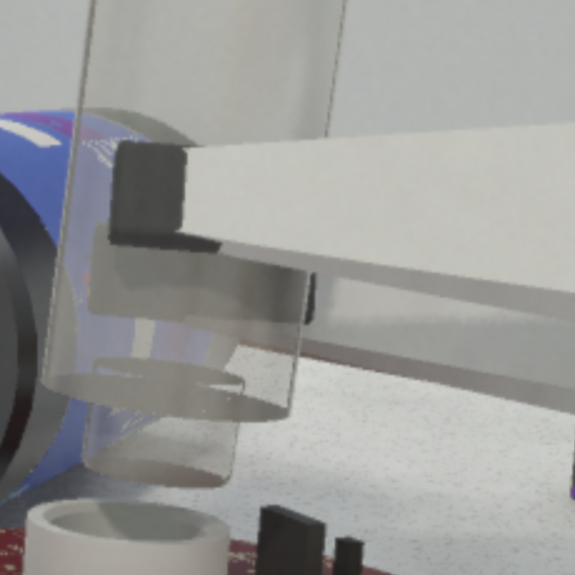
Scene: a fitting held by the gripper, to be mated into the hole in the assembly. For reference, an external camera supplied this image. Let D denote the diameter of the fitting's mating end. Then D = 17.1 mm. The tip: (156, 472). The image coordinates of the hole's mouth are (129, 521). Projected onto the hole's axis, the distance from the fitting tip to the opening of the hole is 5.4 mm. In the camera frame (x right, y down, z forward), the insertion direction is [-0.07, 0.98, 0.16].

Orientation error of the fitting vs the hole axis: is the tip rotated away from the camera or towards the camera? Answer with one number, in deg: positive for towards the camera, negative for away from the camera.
1

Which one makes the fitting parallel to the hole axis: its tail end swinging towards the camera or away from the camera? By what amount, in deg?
Towards, 1°

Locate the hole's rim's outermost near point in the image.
(127, 538)

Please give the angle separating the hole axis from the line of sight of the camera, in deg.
78°

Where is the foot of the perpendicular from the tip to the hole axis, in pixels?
(132, 473)

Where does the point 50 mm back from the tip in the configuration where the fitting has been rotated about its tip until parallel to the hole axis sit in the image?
(191, 22)
